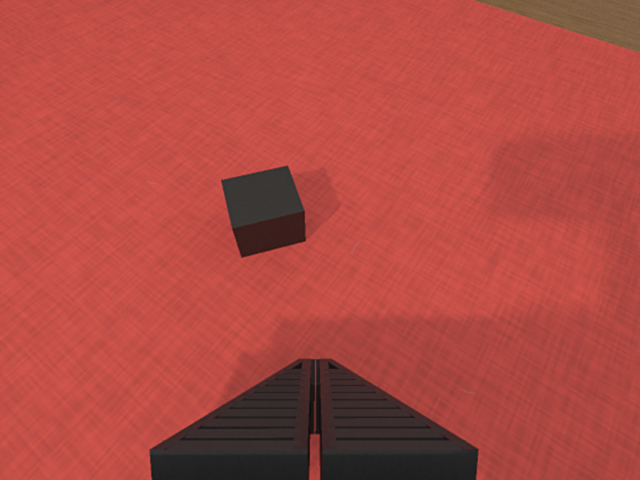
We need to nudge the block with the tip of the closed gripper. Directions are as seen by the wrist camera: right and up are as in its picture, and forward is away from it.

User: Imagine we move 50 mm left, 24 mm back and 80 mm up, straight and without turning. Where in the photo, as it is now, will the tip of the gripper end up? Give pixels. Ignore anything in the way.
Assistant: [128, 115]

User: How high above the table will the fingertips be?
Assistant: 69 mm

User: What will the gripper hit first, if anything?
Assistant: Nothing
